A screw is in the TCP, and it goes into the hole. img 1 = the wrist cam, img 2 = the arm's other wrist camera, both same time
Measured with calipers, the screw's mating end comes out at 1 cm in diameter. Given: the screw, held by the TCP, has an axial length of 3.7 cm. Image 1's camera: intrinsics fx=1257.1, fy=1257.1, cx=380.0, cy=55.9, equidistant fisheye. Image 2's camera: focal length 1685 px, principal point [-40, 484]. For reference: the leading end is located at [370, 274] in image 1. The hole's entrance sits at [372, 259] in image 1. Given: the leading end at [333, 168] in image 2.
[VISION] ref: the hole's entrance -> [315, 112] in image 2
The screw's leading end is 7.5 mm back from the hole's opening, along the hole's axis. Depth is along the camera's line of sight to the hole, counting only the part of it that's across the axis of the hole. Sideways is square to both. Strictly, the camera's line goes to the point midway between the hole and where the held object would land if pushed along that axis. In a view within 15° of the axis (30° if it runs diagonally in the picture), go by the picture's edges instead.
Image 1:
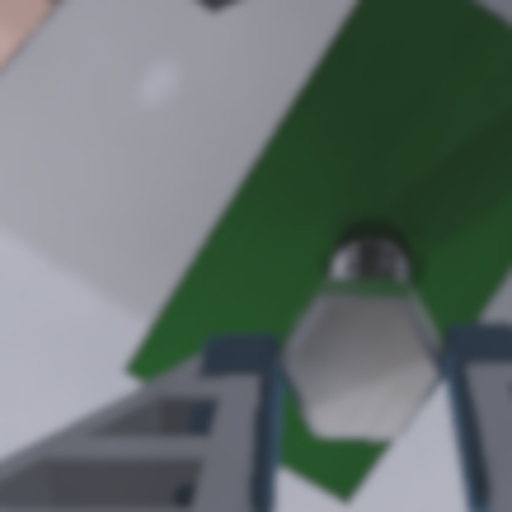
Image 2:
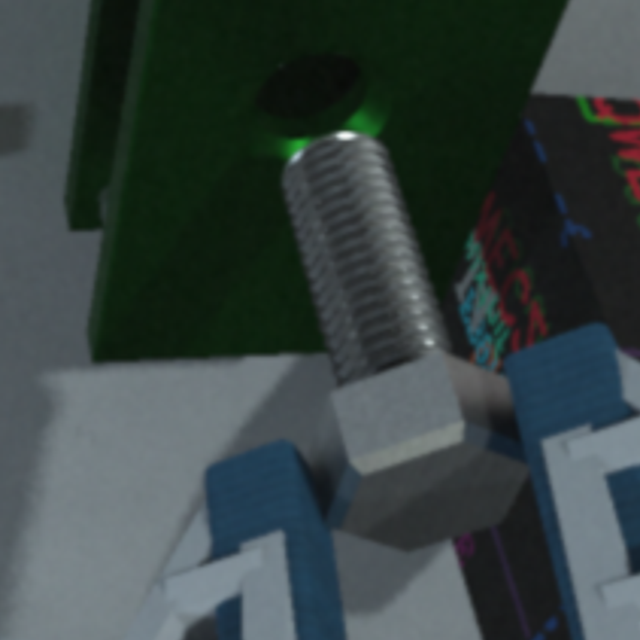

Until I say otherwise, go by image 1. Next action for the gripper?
It's lined up and straight, so guide it straight in.
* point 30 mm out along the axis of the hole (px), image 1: [366, 328]
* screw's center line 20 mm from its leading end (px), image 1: [366, 321]
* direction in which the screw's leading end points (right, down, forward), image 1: [0.02, -0.11, 0.99]
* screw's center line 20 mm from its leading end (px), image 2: [384, 336]
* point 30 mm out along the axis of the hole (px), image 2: [390, 360]
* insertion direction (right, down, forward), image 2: [-0.09, -0.82, 0.57]
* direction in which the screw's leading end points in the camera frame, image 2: [-0.09, -0.82, 0.57]
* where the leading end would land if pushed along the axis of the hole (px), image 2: [316, 112]
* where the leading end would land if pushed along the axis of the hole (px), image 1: [372, 259]
